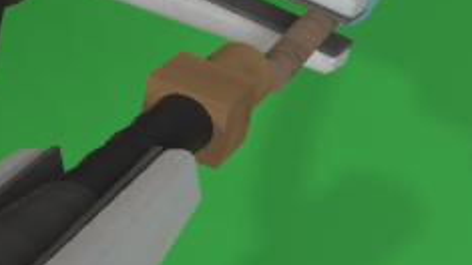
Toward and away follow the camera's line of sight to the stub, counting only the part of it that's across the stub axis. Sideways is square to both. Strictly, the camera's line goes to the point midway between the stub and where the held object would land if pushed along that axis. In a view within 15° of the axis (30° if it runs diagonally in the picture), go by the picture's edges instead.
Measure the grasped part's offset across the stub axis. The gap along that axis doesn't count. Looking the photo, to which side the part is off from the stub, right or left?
Left
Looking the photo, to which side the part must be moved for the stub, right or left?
Right
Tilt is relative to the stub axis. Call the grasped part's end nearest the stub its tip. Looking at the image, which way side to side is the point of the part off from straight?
Right
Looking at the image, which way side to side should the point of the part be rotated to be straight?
Left
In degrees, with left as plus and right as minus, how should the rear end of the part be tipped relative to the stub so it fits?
-3°
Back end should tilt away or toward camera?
toward
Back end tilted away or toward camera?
away
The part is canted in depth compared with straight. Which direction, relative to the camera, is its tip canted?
Toward the camera
